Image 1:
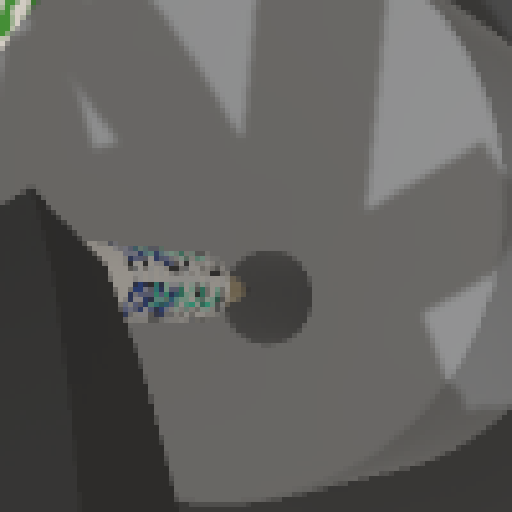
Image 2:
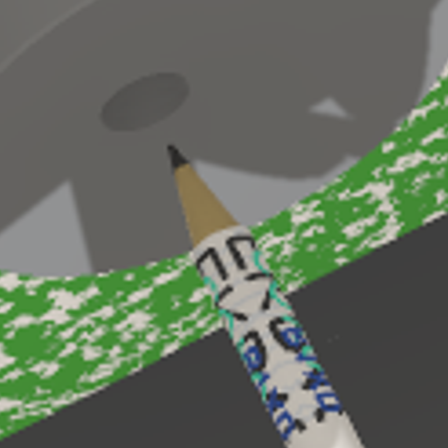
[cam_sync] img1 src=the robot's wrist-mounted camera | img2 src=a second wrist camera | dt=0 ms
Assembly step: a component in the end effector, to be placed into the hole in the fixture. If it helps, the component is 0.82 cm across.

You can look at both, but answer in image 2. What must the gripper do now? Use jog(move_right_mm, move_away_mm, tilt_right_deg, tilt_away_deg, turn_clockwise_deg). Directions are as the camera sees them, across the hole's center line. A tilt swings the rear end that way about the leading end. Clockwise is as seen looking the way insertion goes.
jog(-0.3, -0.7, 0, 0, 0)
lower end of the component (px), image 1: (246, 290)
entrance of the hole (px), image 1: (267, 297)
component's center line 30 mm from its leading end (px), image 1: (148, 284)
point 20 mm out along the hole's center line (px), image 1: (209, 293)
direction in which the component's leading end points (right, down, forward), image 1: [0.46, 0.19, 0.86]
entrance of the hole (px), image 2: (145, 102)
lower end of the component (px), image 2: (170, 146)
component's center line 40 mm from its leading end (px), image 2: (305, 409)
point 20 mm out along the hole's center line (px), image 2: (209, 228)
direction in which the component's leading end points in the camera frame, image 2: [-0.47, -0.84, 0.28]
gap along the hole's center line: 6.8 mm
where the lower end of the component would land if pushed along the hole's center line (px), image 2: (149, 104)
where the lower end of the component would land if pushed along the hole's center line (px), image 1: (265, 292)
